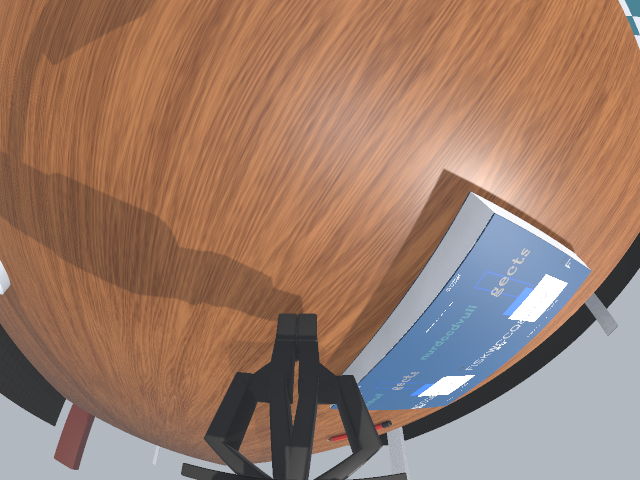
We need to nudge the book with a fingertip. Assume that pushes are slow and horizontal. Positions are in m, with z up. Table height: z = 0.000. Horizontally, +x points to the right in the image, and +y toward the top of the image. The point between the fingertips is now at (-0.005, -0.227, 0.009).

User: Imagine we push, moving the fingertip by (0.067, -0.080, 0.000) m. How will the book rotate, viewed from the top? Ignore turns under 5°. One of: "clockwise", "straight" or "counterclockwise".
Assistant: counterclockwise

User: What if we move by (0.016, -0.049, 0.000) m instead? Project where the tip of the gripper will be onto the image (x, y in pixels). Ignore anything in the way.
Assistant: (326, 367)

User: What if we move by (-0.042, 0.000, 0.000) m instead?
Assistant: (225, 322)
